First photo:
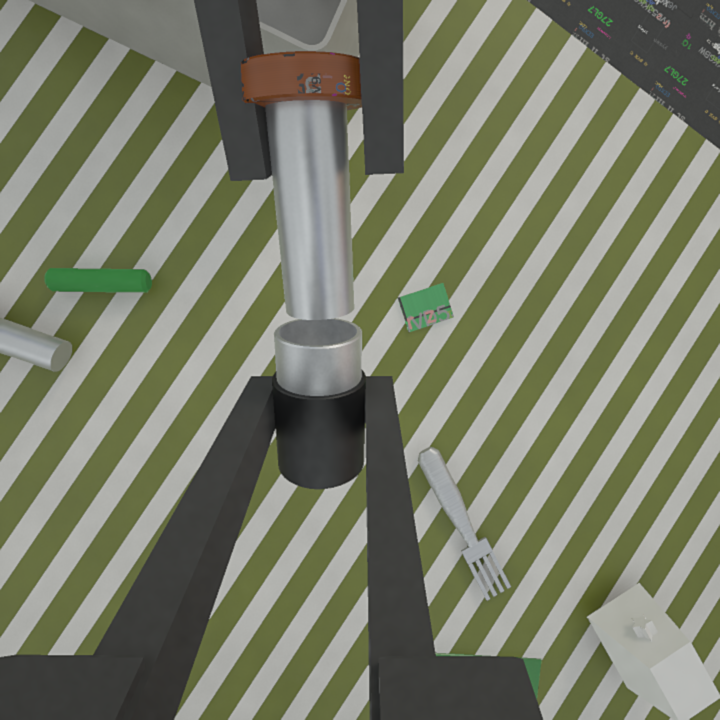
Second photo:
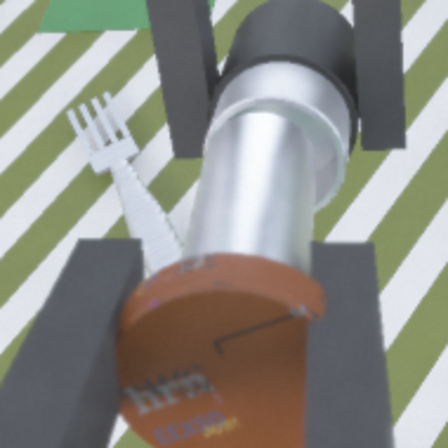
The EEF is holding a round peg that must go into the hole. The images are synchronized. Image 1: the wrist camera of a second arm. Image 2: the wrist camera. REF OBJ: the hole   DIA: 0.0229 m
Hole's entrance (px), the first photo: [318, 330]
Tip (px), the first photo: [320, 309]
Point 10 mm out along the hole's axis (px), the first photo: [317, 297]
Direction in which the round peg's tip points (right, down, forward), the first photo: [0.03, 0.92, 0.40]
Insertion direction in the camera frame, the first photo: [-0.02, 0.91, 0.41]
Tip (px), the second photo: [260, 162]
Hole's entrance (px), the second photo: [274, 161]
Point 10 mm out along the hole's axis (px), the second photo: [268, 189]
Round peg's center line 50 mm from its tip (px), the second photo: [234, 350]
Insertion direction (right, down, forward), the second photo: [0.06, -0.52, 0.85]
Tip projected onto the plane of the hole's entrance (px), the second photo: [265, 141]
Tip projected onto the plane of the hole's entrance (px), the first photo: [321, 335]
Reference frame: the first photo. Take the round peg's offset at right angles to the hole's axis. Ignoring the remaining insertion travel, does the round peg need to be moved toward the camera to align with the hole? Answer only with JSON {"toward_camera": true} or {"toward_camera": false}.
{"toward_camera": false}
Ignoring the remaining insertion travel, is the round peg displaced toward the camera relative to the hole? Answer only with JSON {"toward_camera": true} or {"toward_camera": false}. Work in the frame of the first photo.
{"toward_camera": true}
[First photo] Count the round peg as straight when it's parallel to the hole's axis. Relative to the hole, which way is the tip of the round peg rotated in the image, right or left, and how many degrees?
Right, 3 degrees
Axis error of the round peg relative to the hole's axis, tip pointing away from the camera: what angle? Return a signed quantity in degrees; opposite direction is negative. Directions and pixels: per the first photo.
-1
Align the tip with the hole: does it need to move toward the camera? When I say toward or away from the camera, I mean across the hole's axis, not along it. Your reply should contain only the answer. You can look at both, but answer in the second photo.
No
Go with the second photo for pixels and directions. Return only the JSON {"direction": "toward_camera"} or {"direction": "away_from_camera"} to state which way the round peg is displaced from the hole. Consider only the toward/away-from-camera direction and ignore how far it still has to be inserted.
{"direction": "toward_camera"}
